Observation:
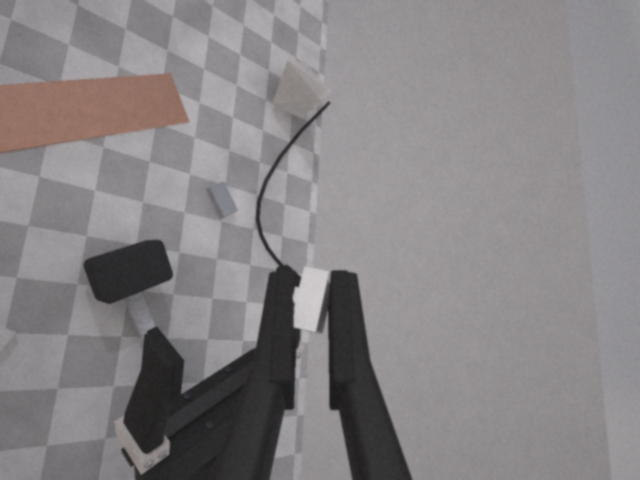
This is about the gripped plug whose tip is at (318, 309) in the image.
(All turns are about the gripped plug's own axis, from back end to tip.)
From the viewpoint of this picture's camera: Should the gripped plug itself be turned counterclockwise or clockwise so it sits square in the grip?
counterclockwise
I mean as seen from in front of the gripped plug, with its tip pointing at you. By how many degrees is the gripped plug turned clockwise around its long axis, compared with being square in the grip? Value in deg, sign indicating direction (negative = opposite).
-12.4
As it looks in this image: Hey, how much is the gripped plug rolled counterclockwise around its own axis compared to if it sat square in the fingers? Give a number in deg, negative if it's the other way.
-12.4
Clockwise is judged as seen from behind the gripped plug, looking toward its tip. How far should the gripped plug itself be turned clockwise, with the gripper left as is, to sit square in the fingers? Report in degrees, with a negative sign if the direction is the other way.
-12.4
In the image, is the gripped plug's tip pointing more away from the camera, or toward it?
away
